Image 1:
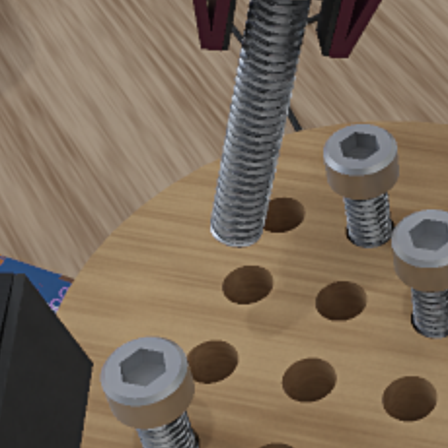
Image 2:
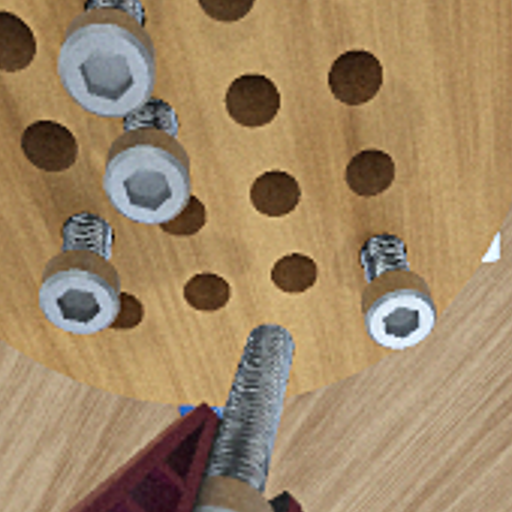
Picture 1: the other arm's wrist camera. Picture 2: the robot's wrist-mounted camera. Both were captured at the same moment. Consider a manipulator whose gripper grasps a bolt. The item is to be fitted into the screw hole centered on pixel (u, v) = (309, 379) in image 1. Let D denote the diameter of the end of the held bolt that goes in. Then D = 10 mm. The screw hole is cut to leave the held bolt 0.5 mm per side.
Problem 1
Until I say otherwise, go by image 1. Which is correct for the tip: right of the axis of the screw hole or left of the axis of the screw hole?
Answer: Left
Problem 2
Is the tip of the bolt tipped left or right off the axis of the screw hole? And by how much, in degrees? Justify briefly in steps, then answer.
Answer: Tip at x=235, y=230
50 mm back along its center line: x=277, y=16
If it were straight, that would be at x=186, y=21
The difference has a component of 90.1 px right
At about 6.29 px/mm, that's 90.1 / 6.29 = 14.3 mm
Its tail end leans asin(14.3 / 50) = 17° that way, so its tip points left
=> 17° left
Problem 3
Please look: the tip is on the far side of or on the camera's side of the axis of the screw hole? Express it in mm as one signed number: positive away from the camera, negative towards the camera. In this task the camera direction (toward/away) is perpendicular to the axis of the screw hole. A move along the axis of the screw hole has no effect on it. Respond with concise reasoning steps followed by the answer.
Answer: Image 1: tip at x=235, y=230, screw hole at x=309, y=379
Image 2: tip at x=270, y=344, screw hole at x=275, y=194
Let g be the gap along the axis, d the offset away from image 1's camera, and s the offset to the right in image 1
s ≈ -7.6 mm
In image 1 it looks 30.2 mm out along the axis: 0.6 g + 0.8 d + 0.02 s = 30.2
In image 2 it looks -5.2 mm across the axis (right is positive): -0.83 d - 0.56 s = -5.2
Solving: g = 35.4 mm, d = 11.4 mm
=> 11.4
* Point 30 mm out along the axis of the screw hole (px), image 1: x=290, y=284
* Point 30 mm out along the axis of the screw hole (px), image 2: x=286, y=272
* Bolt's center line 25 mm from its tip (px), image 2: x=254, y=405
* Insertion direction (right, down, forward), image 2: [-0.12, -0.71, 0.69]
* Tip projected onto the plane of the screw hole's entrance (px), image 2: x=259, y=247
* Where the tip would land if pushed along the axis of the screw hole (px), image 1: x=262, y=345
